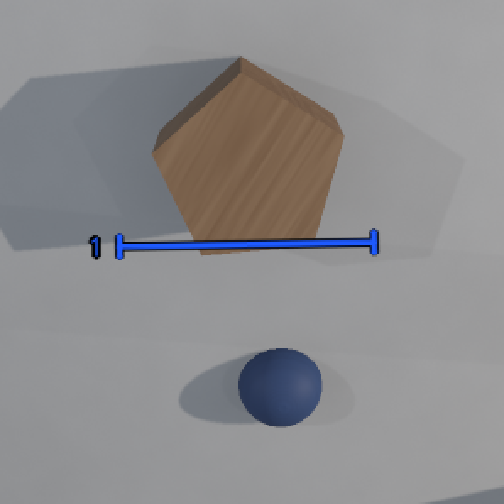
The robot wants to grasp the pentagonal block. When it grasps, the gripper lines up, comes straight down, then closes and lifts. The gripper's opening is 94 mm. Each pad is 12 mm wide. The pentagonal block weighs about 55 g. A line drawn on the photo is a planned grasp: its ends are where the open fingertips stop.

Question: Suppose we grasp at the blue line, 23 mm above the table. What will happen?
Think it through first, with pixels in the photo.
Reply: Open fingertips: [119, 246] and [374, 242]
Way in: clear.
The fingers overlap it by 10 mm from their tips.
Width at the pads: 42 mm
Once gripped, the pads press on it about 20° from head-on.
Weight: about 55 g
Center of mass: [249, 162], 27 mm horizontally from the middle of where it's gripped
The pads can hold that.
Answer: It's held firmly, and lifts cleanly.
